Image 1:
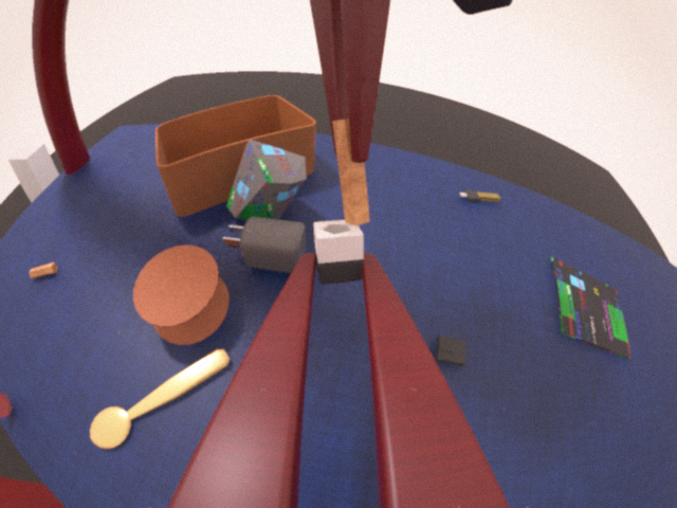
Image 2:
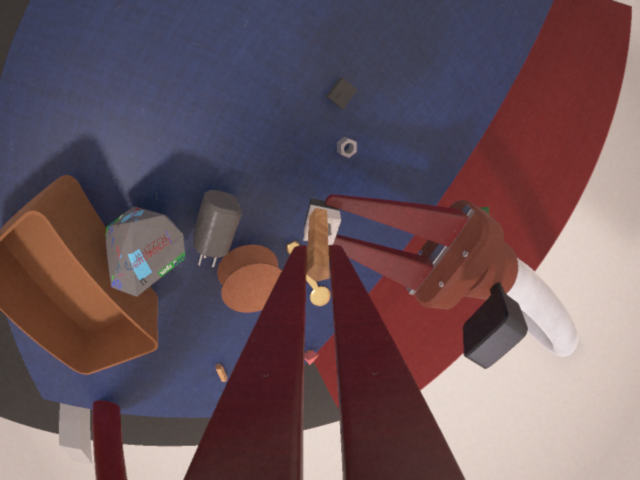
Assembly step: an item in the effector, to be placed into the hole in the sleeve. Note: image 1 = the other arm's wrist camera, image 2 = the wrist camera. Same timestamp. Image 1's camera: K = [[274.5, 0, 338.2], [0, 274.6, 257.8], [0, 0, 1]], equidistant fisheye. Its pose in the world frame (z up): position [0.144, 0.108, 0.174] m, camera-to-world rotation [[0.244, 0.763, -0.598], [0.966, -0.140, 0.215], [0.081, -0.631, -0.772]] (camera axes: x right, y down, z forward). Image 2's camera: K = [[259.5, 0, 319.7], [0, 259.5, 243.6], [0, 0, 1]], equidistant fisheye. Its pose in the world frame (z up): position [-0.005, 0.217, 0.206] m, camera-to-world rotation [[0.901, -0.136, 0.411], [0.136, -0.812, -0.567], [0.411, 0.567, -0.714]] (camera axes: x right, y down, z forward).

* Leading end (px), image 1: (357, 220)
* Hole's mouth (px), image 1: (337, 227)
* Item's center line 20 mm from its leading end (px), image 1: (353, 178)
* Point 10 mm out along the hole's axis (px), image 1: (336, 205)
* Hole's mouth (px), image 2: (321, 230)
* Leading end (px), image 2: (319, 215)
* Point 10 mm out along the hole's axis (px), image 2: (322, 239)
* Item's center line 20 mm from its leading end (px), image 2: (319, 237)
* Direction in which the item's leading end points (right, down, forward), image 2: [0.00, -0.65, 0.76]
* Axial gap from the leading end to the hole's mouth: 0.9 mm
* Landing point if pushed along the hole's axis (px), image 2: (319, 214)
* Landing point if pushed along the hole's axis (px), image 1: (357, 222)
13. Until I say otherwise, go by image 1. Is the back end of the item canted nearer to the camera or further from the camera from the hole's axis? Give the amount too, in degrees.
1° nearer
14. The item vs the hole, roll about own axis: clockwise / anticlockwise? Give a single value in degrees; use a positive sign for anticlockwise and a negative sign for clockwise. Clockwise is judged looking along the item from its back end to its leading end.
-1
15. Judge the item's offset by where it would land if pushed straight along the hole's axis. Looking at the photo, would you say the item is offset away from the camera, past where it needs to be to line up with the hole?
Yes
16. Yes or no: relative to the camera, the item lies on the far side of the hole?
Yes
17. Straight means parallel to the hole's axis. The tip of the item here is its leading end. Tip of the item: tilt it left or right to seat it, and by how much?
Left by 6°
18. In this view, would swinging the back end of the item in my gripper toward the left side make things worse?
Yes
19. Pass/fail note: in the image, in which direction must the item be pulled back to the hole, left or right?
Left
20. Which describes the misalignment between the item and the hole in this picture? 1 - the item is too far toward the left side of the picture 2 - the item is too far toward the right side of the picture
2
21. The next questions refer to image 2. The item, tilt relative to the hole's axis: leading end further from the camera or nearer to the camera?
Nearer
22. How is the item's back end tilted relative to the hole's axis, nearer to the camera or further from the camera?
Further
